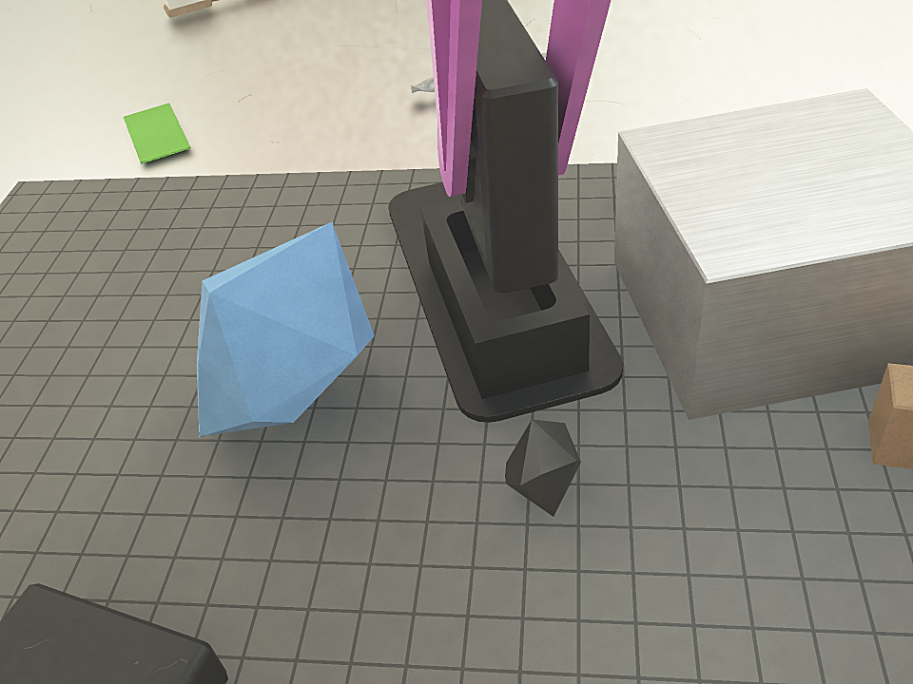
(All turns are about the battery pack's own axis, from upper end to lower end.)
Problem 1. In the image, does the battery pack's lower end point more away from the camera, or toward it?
away
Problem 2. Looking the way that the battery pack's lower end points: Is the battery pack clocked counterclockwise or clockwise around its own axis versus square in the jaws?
clockwise
